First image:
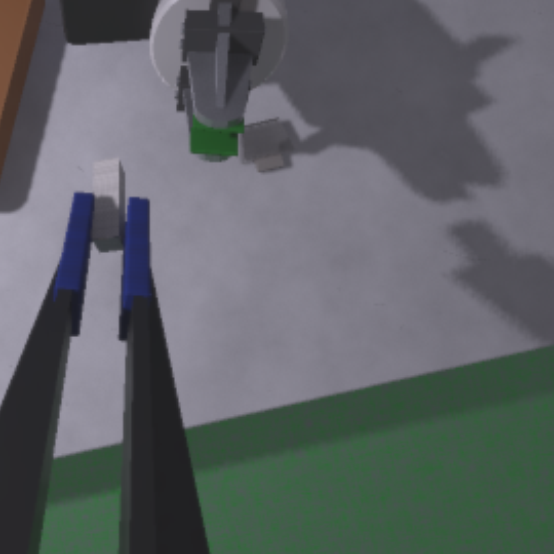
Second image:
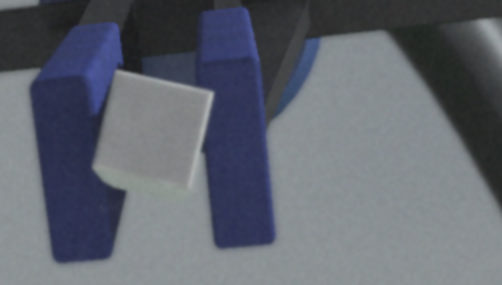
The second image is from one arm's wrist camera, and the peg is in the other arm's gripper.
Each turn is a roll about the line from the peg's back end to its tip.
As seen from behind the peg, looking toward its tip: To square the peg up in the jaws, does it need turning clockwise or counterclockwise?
Clockwise

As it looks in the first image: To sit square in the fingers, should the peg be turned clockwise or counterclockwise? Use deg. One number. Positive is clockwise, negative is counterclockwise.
+19

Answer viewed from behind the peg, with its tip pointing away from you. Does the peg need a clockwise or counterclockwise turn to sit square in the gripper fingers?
Clockwise

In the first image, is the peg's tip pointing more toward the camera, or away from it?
Away

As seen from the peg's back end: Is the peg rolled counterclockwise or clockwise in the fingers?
Counterclockwise
